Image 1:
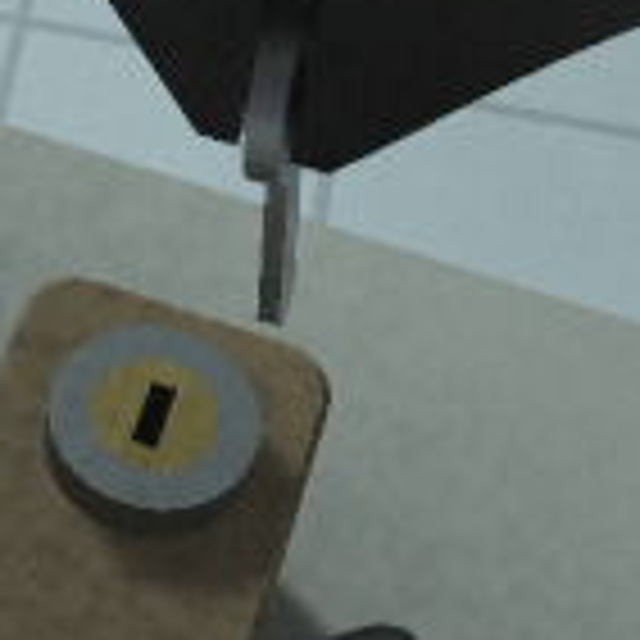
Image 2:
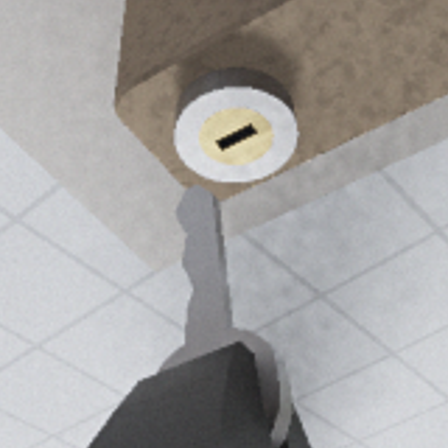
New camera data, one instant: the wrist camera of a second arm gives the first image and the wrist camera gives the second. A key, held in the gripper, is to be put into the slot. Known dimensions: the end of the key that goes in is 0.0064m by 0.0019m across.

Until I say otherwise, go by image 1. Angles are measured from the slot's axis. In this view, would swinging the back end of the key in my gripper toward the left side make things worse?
Yes
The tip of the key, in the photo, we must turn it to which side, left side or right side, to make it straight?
left
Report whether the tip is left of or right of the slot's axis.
Right
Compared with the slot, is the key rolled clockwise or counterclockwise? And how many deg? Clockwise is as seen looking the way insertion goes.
0 deg
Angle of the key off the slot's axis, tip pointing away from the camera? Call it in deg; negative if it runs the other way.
0
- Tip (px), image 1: (275, 314)
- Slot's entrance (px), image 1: (154, 414)
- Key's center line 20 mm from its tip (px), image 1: (285, 176)
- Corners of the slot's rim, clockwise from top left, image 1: (151, 380), (177, 389), (156, 449), (130, 440)
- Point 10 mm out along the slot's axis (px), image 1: (165, 359)
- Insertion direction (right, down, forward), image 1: [0.00, 0.65, 0.76]
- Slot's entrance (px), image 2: (236, 137)
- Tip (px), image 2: (195, 190)
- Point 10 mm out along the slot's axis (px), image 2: (239, 177)
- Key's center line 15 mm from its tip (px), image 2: (202, 274)
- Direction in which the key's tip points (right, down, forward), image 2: [-0.06, -0.79, 0.61]
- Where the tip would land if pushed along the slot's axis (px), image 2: (194, 110)
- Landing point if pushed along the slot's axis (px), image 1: (247, 422)
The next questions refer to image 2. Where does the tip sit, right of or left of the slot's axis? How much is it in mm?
6.6 mm left
